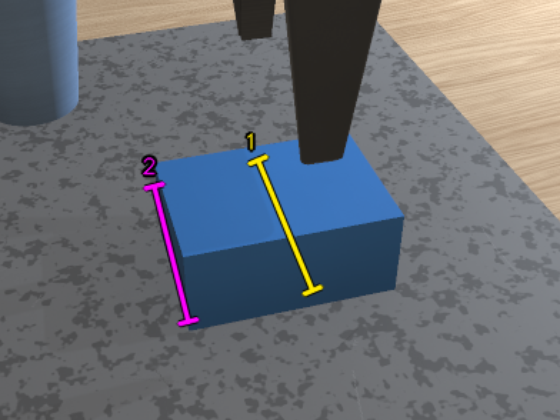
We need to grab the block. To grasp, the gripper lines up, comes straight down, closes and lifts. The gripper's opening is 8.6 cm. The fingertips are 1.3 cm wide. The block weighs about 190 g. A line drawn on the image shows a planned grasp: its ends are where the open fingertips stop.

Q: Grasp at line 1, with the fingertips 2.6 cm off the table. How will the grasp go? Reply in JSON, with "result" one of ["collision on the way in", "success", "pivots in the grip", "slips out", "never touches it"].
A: {"result": "success"}
